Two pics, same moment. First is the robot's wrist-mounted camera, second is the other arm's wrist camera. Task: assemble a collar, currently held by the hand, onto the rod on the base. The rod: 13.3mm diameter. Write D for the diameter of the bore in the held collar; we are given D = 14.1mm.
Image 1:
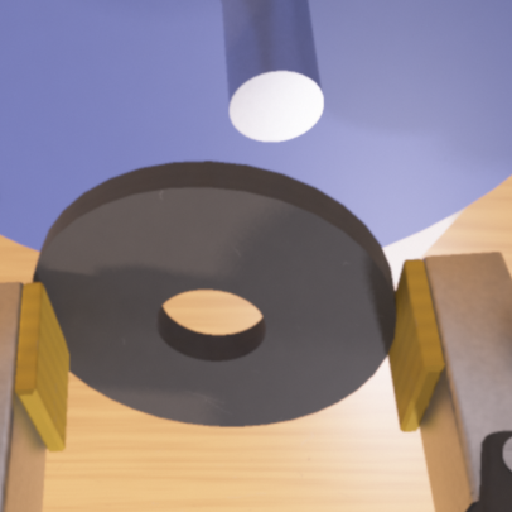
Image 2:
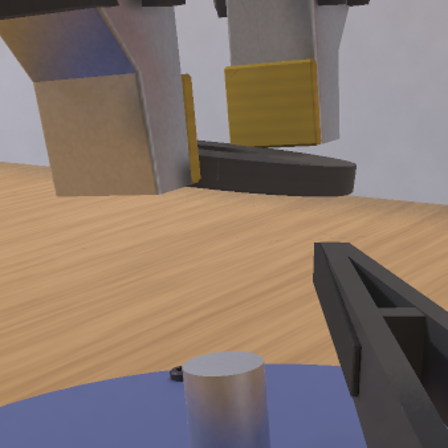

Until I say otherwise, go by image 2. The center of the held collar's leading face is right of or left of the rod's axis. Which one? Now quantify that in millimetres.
right, 1.2 mm
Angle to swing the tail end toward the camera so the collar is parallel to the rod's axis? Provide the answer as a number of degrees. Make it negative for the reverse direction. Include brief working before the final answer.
If it were straight, the collar would be seen about 83° from end-on
It's seen about 85° from end-on
Its tail end leans 85 - 83 = 2° away from the camera, so its leading end points toward the camera
So: +2
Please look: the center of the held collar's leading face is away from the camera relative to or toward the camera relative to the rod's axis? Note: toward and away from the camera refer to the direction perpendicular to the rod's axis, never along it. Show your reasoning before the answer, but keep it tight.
Image 2: leading end at (213, 176), rod at (223, 363)
Image 1: leading end at (213, 300), rod at (276, 108)
Let g be the gap along the axis, d the offset away from image 2's camera, and s the offset to the right in image 2
s ≈ 1.2 mm
In image 2 it looks 30.9 mm out along the axis: 0.96 g + 0.29 d = 30.9
In image 1 it looks -10.7 mm across the axis (right is positive): -0.92 d - 0.39 s = -10.7
Solving: g = 28.8 mm, d = 11.1 mm
So: away
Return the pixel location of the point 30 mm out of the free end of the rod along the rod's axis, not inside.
(206, 178)
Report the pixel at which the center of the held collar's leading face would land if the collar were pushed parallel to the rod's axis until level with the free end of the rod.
(228, 343)
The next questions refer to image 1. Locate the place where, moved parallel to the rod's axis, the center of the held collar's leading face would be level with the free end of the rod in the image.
(205, 134)
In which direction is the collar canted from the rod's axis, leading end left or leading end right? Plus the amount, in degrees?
right, 7°
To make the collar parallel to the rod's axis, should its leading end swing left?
yes
